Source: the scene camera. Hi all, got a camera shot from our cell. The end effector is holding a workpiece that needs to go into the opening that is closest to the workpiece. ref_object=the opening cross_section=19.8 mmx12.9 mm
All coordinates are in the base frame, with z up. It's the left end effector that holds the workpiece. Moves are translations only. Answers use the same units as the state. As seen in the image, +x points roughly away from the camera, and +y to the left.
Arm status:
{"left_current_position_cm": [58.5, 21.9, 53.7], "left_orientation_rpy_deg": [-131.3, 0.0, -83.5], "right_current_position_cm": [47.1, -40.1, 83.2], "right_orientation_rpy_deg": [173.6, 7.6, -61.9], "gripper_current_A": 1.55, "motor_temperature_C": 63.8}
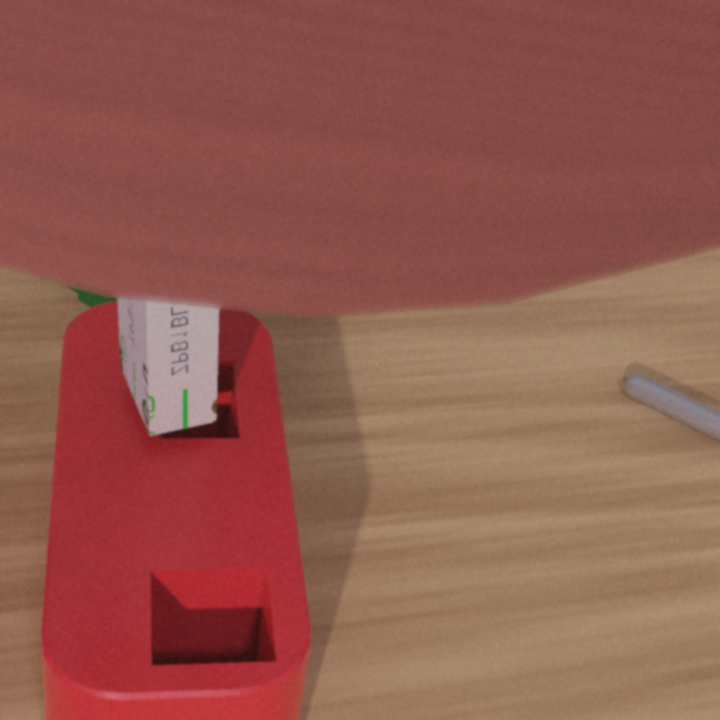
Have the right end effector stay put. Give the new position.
[47.1, -40.1, 83.2]
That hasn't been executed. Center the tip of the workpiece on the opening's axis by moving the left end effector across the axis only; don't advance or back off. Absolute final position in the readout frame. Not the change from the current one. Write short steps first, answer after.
Now at [58.5, 21.9, 53.7]
Move by [0.3, -0.5, 0.0]
x: 58.5 + 0.3 = 58.8
y: 21.9 - 0.5 = 21.4
z: 53.7 + 0.0 = 53.7
Answer: [58.8, 21.4, 53.7]
